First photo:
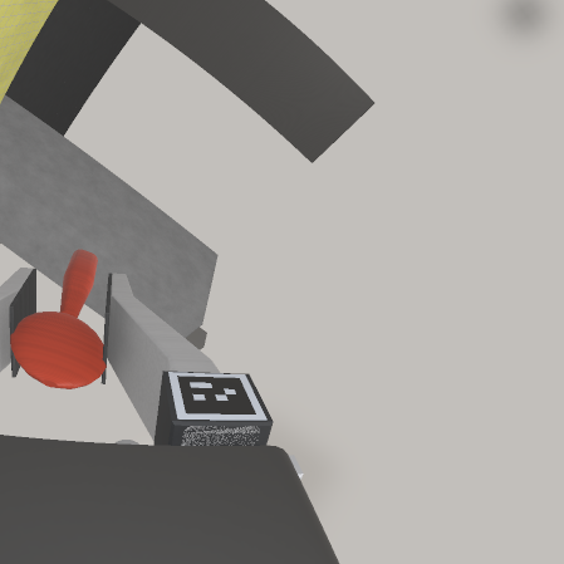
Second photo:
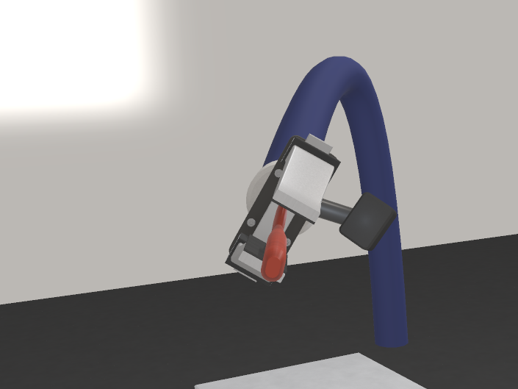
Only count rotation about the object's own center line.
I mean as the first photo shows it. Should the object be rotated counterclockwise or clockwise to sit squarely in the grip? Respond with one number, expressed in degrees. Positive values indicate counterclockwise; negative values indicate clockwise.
16
